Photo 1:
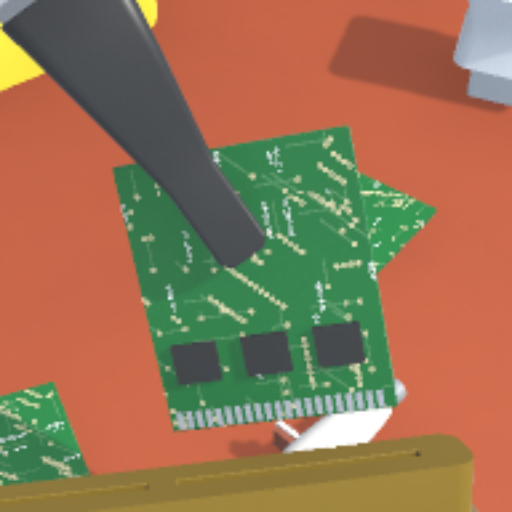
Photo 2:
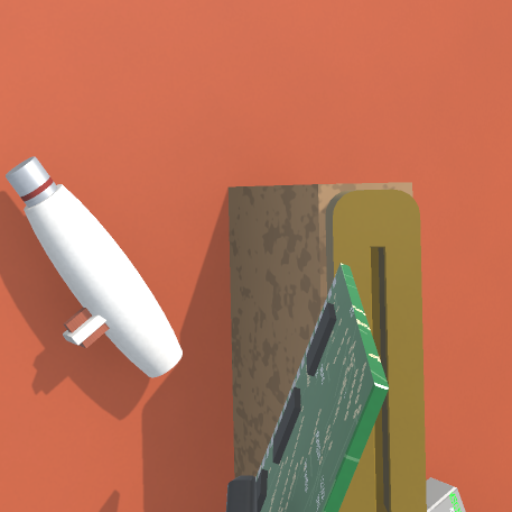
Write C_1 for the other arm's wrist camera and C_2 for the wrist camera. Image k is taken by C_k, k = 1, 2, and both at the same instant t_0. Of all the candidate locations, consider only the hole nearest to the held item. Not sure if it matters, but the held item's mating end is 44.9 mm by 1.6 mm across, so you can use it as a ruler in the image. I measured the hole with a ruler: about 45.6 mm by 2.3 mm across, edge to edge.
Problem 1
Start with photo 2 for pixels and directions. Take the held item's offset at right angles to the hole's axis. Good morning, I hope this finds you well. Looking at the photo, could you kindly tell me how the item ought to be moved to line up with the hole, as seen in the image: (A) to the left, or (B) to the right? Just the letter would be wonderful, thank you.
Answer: B

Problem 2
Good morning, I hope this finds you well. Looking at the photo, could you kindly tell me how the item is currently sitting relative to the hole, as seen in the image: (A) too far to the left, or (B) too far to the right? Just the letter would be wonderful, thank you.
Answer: A

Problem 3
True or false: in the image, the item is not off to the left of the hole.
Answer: False

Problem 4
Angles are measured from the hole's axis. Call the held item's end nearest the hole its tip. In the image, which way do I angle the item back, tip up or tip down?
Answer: Tip down

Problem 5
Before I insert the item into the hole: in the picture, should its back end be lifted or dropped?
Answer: Lifted

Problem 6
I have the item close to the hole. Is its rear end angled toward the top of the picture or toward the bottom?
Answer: Bottom

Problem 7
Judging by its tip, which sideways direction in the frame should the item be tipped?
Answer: Left

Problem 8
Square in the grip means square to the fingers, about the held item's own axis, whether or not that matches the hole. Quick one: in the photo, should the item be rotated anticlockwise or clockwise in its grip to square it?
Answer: It should be rotated anticlockwise in its grip.

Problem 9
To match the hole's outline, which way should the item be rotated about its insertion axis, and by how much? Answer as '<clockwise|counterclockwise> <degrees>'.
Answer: counterclockwise 22

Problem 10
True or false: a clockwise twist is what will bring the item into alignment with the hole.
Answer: False
